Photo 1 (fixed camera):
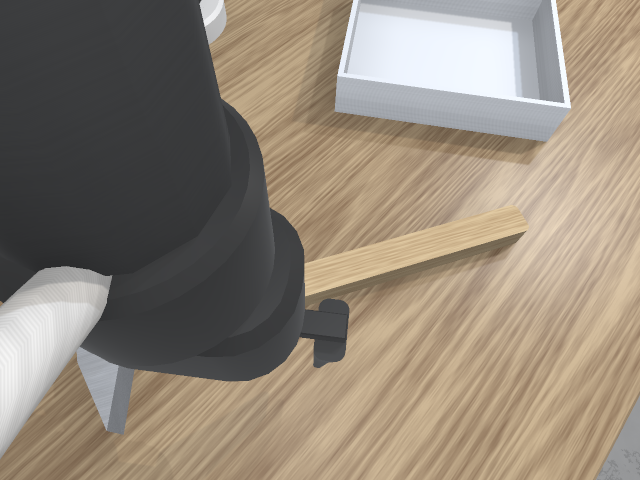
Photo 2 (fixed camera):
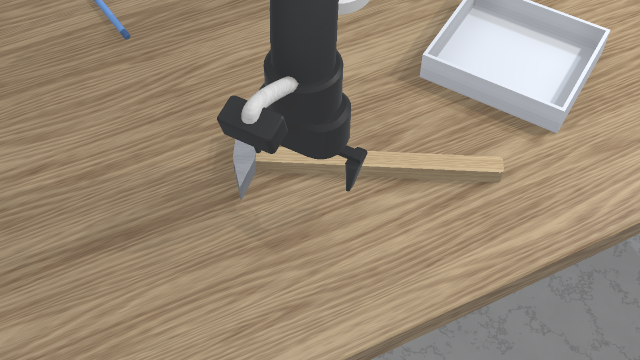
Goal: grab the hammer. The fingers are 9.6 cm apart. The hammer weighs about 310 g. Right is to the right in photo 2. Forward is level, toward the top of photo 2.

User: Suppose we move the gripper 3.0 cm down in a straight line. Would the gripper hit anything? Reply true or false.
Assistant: true
